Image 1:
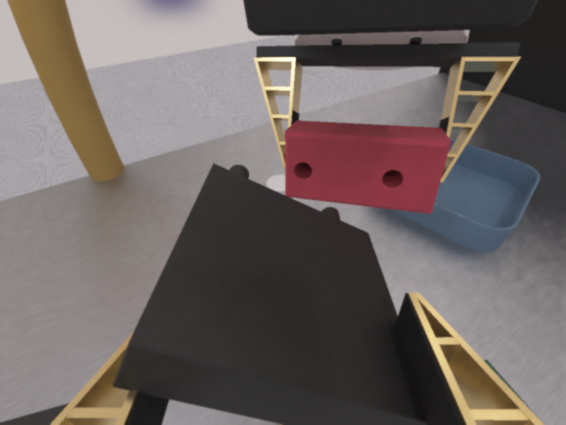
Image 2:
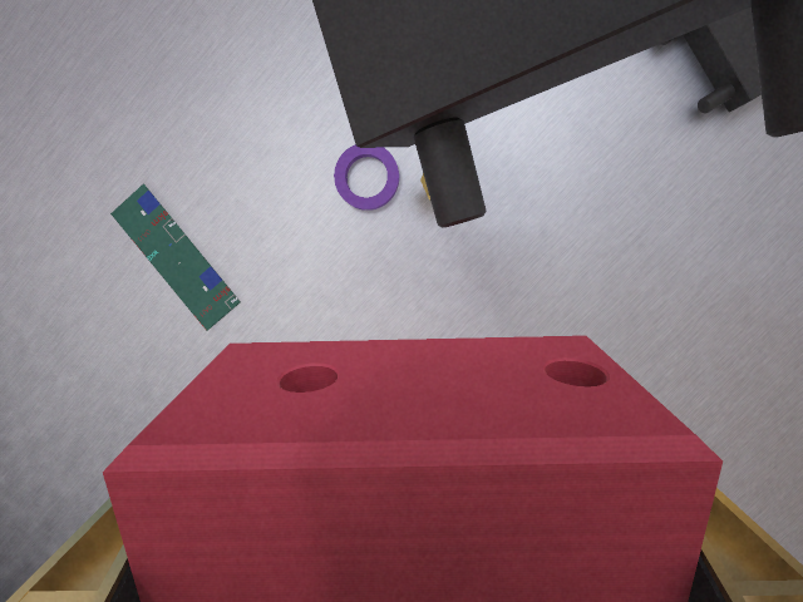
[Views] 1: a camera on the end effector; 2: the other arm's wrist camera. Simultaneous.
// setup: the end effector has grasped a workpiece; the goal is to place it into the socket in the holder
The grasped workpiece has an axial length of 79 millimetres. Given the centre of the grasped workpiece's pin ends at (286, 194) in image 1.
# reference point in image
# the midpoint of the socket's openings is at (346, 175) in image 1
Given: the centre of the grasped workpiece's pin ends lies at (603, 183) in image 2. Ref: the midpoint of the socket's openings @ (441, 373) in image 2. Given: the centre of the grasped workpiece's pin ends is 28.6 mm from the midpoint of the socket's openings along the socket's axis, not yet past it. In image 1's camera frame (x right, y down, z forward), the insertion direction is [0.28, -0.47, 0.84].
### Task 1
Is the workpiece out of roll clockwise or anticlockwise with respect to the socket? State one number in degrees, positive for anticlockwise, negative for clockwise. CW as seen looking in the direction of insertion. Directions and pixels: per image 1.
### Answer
-29

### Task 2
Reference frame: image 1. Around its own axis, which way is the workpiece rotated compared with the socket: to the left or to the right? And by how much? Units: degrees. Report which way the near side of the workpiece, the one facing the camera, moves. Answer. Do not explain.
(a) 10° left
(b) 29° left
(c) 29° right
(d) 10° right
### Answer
c

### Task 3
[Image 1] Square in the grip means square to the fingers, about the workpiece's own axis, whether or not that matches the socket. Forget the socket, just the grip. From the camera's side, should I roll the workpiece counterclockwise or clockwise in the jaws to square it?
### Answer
counterclockwise

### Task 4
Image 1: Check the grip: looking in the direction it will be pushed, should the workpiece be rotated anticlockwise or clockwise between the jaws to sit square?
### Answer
It should be rotated anticlockwise between the jaws.

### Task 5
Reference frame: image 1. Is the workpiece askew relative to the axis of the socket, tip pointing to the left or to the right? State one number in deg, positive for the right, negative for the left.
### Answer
-16
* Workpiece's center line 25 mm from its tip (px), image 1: (286, 232)
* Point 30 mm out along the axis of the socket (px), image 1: (338, 203)
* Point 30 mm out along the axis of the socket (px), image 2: (442, 177)
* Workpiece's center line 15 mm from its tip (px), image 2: (581, 68)
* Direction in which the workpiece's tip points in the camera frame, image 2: [0.28, 0.94, 0.19]
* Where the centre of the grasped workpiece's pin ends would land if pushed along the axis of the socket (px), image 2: (581, 372)
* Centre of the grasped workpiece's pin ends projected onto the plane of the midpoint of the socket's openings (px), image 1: (301, 170)

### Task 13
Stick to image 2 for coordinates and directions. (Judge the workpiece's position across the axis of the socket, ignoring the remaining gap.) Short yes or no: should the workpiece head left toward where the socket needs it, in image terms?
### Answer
Yes

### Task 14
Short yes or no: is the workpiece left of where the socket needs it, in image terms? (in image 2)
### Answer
No
